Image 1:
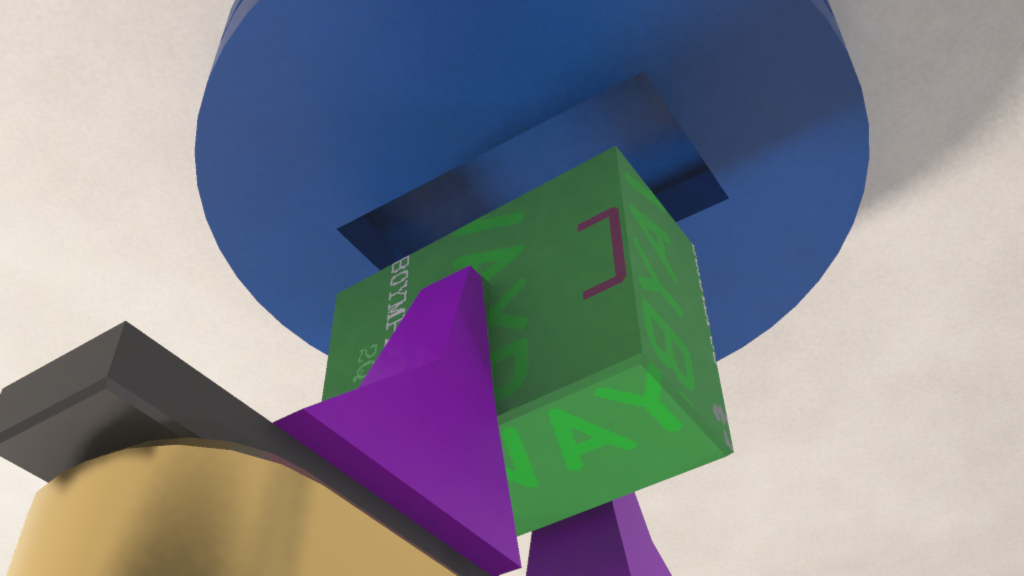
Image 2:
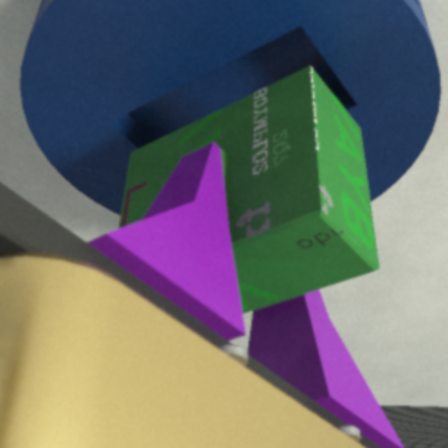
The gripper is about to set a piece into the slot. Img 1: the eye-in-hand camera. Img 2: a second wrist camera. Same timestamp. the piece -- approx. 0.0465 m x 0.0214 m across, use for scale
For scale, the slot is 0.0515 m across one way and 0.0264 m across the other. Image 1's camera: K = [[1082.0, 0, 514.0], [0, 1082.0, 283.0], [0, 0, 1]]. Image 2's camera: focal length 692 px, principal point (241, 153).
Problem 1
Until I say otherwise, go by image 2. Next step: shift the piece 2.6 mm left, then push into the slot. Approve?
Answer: Yes. It's already straight, so go ahead.
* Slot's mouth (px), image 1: (530, 213)
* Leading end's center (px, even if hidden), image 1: (512, 266)
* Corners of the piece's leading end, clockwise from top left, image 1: (344, 291), (613, 148), (686, 241), (429, 364)
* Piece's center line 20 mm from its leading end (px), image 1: (514, 375)
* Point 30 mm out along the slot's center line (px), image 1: (533, 373)
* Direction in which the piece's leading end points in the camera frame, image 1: [-0.01, -0.71, 0.71]
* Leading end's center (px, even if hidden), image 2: (242, 138)
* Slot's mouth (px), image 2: (231, 113)
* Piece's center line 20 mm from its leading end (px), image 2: (241, 211)
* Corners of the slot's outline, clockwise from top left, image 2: (108, 122), (301, 25), (357, 105), (176, 183)
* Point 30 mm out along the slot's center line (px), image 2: (229, 217)
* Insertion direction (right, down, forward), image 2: [0.00, -0.74, 0.68]
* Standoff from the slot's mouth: 9.4 mm
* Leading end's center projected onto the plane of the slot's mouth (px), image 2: (243, 109)
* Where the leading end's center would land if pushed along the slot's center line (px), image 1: (512, 221)
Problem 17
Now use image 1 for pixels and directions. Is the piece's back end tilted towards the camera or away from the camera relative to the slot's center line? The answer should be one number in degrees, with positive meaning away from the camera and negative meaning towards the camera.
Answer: -1
